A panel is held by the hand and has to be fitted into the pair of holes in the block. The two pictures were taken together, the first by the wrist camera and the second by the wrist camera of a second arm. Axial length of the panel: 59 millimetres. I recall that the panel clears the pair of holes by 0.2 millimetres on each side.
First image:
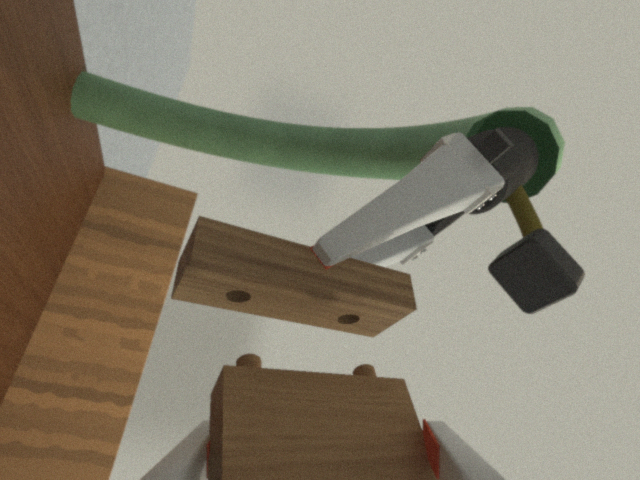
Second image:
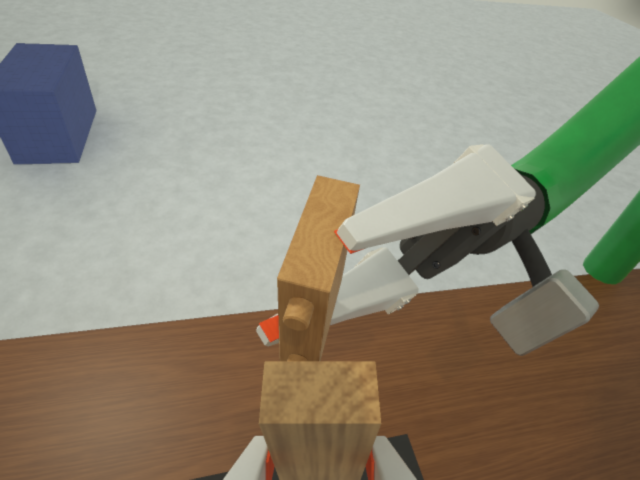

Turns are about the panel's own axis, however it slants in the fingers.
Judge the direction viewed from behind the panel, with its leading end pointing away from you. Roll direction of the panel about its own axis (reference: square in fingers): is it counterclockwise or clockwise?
clockwise
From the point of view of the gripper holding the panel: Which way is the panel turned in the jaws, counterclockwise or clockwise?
clockwise
